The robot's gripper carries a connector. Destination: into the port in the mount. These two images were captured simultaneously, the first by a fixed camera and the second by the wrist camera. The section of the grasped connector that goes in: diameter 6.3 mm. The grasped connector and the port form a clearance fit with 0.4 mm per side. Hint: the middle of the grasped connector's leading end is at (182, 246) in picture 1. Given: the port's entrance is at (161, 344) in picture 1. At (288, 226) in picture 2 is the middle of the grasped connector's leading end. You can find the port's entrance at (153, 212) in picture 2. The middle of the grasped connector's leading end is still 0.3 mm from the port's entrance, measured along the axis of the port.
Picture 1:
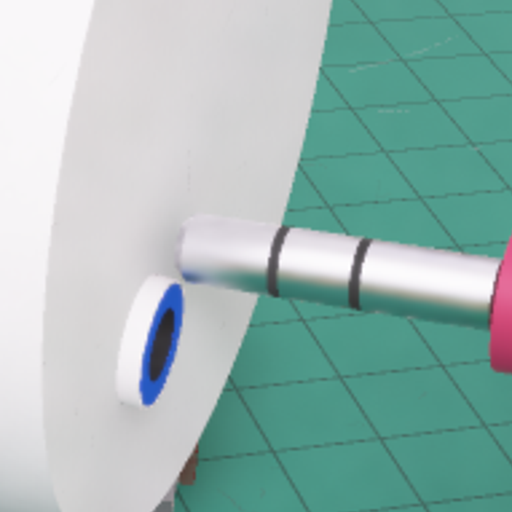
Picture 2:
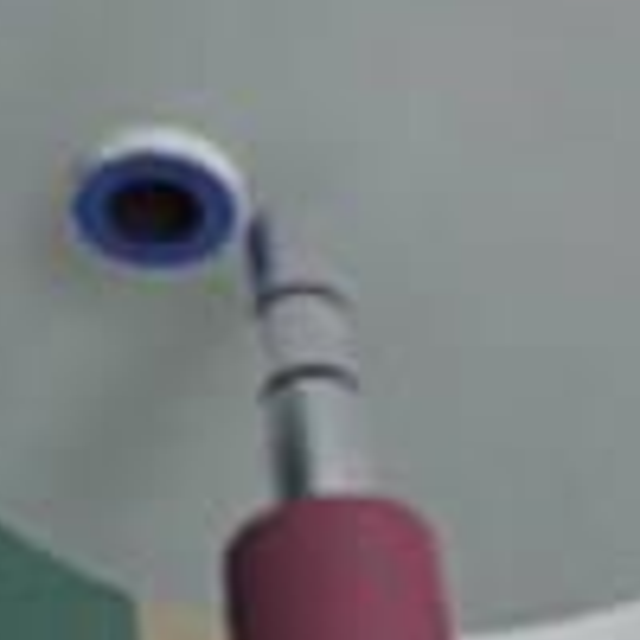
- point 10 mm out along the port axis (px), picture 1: (264, 370)
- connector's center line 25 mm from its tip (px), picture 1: (452, 288)
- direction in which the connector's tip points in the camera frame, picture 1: [-0.93, -0.19, 0.31]
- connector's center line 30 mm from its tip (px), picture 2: (330, 560)
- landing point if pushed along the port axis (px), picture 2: (288, 222)
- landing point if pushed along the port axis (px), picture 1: (179, 245)
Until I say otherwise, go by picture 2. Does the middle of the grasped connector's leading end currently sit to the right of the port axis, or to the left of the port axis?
right
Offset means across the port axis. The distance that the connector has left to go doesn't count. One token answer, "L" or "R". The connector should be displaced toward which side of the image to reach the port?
L
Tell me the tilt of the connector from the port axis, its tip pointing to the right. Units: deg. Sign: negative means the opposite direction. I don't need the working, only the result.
-5
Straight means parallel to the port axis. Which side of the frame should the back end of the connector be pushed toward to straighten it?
Left
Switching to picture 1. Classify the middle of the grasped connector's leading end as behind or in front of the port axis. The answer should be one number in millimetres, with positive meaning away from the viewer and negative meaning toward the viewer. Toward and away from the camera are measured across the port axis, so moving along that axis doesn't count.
-2
